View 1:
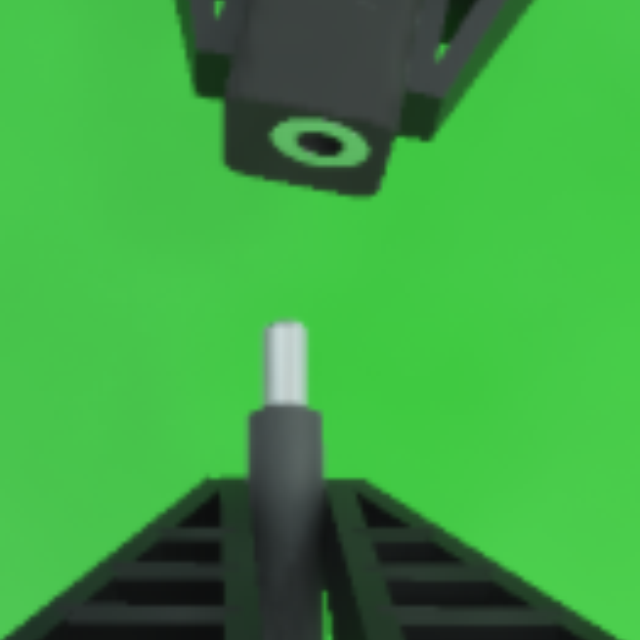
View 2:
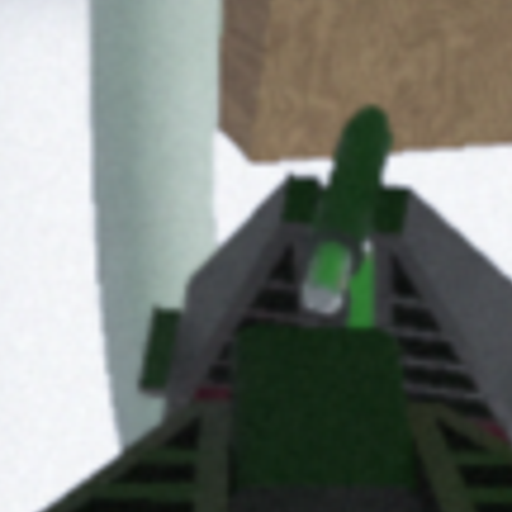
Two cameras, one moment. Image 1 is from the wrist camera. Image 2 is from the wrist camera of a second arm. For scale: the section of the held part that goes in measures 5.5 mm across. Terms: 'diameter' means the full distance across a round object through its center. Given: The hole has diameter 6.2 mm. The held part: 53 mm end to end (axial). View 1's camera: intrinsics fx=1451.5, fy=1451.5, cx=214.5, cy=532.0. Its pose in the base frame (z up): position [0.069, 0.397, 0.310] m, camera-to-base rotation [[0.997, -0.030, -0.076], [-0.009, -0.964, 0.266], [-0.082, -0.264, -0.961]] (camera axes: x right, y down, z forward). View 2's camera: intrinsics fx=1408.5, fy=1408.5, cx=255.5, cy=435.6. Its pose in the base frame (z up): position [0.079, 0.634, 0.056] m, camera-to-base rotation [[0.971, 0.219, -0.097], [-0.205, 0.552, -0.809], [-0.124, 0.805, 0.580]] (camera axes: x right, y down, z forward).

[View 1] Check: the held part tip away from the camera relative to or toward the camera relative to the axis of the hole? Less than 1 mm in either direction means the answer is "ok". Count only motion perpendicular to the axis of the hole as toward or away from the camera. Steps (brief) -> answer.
View 1: tip at [285, 325], hole at [320, 143]
View 2: tip at [321, 299], hole at [324, 412]
Let g be the gap along the axis, d the offset away from view 1's camera, and s the offset to the right in view 1
s ≈ 0.4 mm
In view 1 it looks 21.0 mm out along the axis: 0.9 g + 0.44 d = 21.0
In view 2 it looks 15.6 mm out along the axis: 0.63 g + 0.78 d - 0.07 s = 15.6
Solving: g = 22.4 mm, d = 2.0 mm
Answer: Away

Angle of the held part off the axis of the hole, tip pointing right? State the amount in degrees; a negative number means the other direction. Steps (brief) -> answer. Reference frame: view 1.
Tip at [285, 325]
30 mm back along its center line: [285, 577]
If it were straight, that would be at [234, 571]
The difference has a component of 51.9 px right
At about 8.75 px/mm, that's 51.9 / 8.75 = 5.9 mm
Its tail end leans asin(5.9 / 30) = 11° that way, so its tip points left
Answer: -11

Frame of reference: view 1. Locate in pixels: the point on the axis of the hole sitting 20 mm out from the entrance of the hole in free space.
[287, 300]

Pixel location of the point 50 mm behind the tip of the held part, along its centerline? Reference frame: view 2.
[369, 129]

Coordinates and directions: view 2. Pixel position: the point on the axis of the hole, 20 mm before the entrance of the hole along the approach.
[318, 321]

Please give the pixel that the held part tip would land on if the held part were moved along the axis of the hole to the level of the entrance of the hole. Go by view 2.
[328, 399]

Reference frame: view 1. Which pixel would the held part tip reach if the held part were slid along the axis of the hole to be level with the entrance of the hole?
[321, 151]
